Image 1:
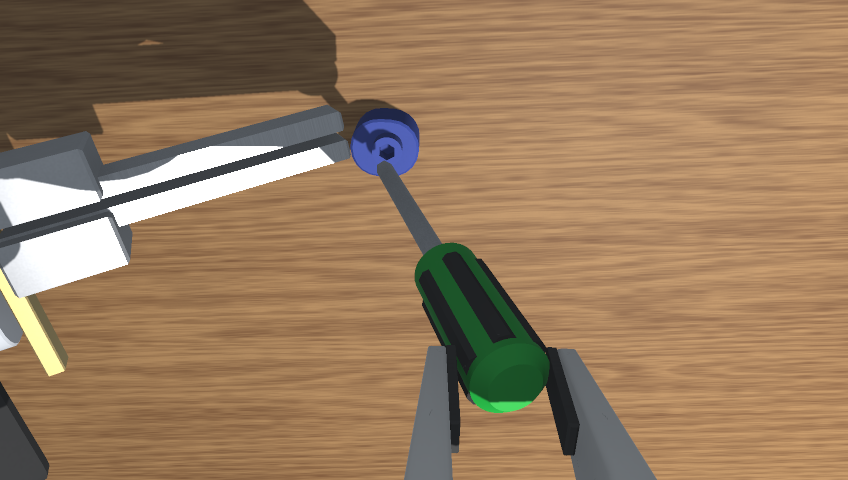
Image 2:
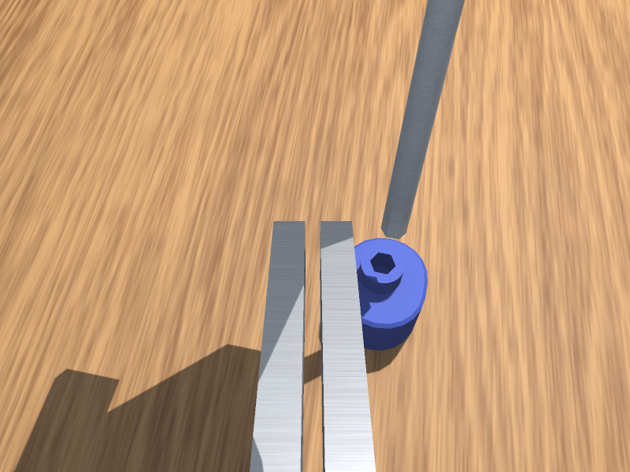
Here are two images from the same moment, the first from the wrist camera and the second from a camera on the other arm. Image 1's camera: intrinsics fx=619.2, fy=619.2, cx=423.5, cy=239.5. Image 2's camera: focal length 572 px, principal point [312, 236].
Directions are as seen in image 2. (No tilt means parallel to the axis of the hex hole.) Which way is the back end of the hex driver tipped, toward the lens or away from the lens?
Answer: Away from the lens

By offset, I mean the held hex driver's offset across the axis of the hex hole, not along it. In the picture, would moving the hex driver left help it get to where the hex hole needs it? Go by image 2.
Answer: Yes
